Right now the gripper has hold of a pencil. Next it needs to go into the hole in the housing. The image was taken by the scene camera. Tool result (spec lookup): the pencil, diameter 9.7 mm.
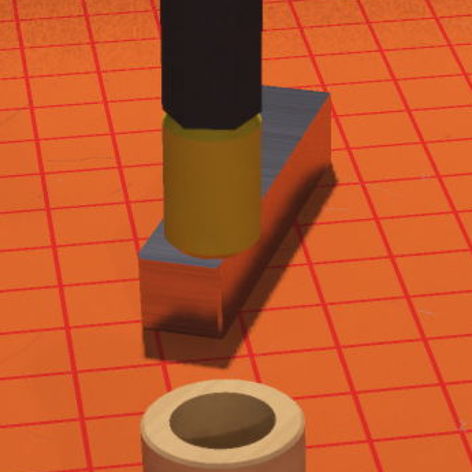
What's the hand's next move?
It's lined up and straight, so guide it straight in.

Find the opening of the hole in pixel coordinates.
(222, 420)

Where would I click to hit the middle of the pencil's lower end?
(212, 240)

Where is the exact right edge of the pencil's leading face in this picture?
(250, 240)

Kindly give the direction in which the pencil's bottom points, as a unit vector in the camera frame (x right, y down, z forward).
[-0.03, 0.84, 0.54]

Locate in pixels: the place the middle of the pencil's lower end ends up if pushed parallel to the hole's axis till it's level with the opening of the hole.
(219, 419)

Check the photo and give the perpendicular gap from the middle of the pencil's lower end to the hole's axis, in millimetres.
0.4 mm

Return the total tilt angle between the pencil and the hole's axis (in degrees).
2°
